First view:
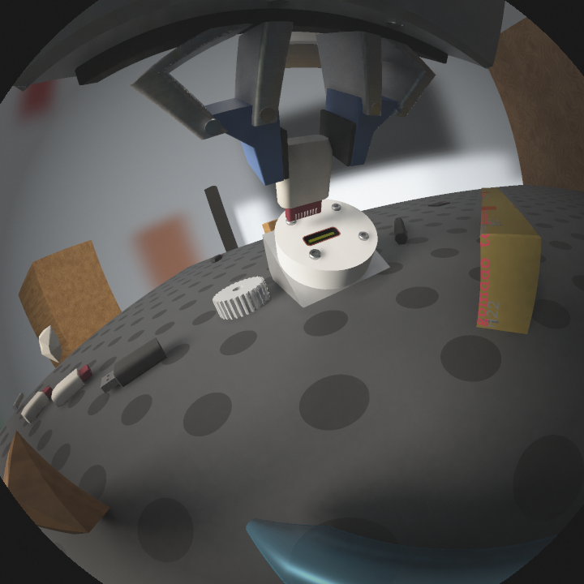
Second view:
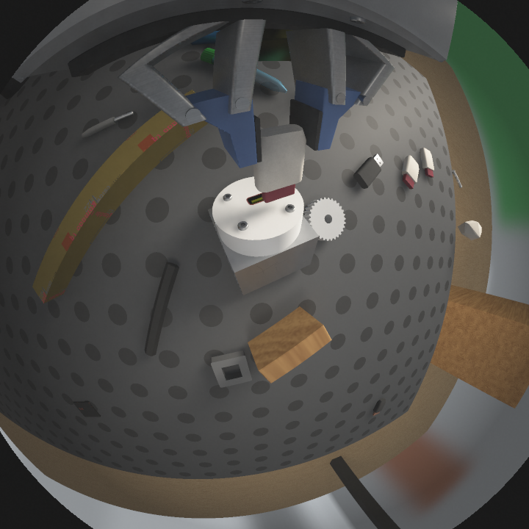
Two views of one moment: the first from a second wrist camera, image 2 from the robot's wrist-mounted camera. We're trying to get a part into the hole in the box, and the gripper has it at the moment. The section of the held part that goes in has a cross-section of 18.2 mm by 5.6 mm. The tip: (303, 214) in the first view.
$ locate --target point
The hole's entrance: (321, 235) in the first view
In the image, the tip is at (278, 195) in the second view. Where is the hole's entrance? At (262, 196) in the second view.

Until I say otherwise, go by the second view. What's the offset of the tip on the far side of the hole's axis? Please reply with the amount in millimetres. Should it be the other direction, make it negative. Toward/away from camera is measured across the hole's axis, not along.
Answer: -8

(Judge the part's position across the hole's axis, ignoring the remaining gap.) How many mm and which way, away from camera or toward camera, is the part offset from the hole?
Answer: 8 mm toward the camera.
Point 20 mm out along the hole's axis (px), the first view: (324, 204)
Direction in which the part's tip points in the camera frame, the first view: [0.00, 0.54, 0.84]
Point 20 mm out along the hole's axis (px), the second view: (261, 170)
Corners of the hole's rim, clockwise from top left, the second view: (246, 198), (274, 189), (278, 195), (250, 205)
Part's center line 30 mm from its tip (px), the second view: (279, 148)
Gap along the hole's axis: 8 mm
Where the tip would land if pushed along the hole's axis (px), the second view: (278, 205)
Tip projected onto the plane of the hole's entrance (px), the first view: (303, 225)
